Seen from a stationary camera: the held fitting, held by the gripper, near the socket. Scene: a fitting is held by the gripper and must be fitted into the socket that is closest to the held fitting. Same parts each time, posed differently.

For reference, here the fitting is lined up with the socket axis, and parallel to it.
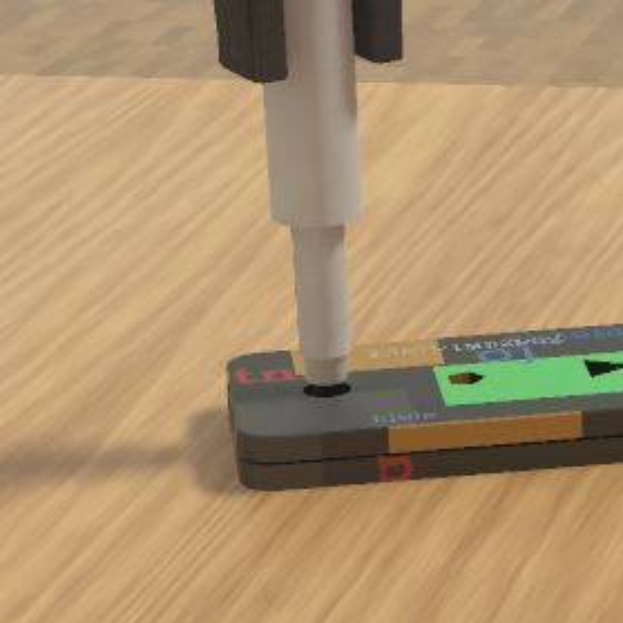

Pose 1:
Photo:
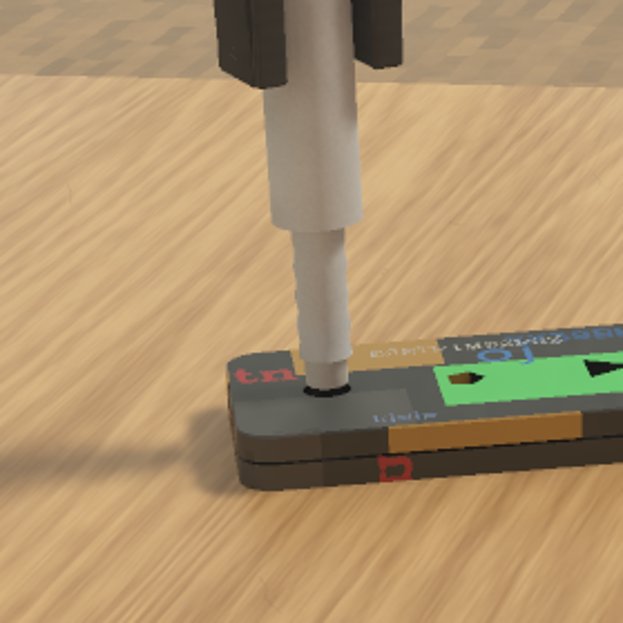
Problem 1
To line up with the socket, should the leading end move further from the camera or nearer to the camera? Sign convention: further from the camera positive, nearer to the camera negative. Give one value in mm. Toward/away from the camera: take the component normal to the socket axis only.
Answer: 0
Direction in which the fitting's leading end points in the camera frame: [0.06, 0.92, 0.39]
